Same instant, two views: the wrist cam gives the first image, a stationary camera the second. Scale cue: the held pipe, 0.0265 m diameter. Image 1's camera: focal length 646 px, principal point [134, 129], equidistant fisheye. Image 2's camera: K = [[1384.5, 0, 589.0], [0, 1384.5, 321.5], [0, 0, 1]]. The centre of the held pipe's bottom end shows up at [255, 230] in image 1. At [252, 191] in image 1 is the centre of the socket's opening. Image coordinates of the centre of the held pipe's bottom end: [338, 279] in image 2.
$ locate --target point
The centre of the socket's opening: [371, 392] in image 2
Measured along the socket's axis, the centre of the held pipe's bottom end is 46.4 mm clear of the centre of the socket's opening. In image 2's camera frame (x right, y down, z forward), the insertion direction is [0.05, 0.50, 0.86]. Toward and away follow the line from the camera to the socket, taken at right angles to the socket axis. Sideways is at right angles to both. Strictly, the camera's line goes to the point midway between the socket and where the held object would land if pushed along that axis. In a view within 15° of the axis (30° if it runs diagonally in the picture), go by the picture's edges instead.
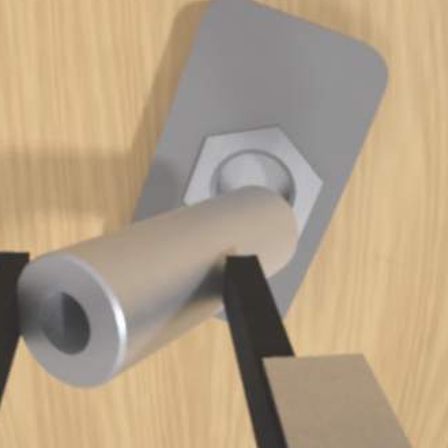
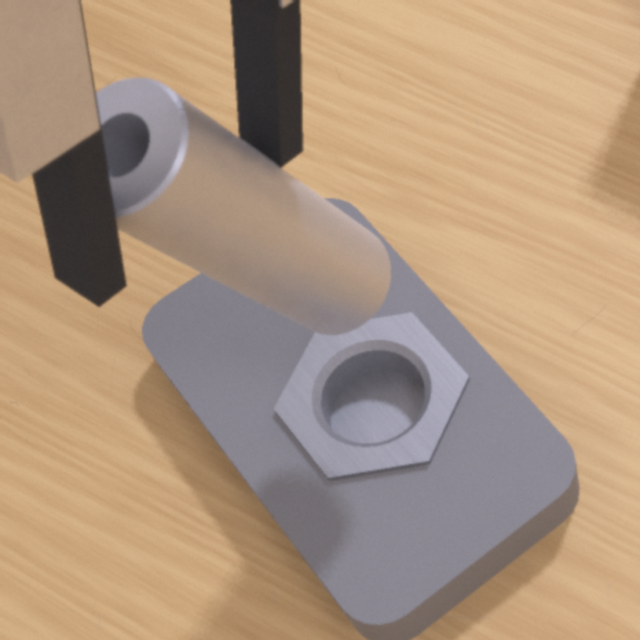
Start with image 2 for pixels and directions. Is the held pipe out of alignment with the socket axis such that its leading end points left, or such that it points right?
right

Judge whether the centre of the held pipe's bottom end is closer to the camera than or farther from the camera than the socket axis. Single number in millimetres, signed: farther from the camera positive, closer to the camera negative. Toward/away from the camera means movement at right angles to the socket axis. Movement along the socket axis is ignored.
4.5

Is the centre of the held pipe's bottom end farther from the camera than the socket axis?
yes

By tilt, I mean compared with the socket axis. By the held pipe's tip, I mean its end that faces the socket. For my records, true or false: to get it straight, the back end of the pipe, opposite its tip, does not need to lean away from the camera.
False

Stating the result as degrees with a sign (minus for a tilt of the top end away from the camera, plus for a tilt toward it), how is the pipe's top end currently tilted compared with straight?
+7°
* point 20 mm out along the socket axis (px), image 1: [246, 208]
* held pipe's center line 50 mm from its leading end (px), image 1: [160, 277]
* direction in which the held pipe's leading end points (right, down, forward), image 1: [0.57, -0.07, 0.82]
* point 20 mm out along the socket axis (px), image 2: [356, 354]
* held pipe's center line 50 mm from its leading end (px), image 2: [220, 207]
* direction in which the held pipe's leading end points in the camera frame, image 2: [0.30, 0.26, 0.92]
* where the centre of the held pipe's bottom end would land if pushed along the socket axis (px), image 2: [375, 374]
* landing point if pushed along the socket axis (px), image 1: [266, 186]

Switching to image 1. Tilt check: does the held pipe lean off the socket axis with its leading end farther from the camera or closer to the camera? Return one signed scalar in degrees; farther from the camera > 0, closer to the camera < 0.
1

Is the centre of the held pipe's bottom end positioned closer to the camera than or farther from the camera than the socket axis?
closer
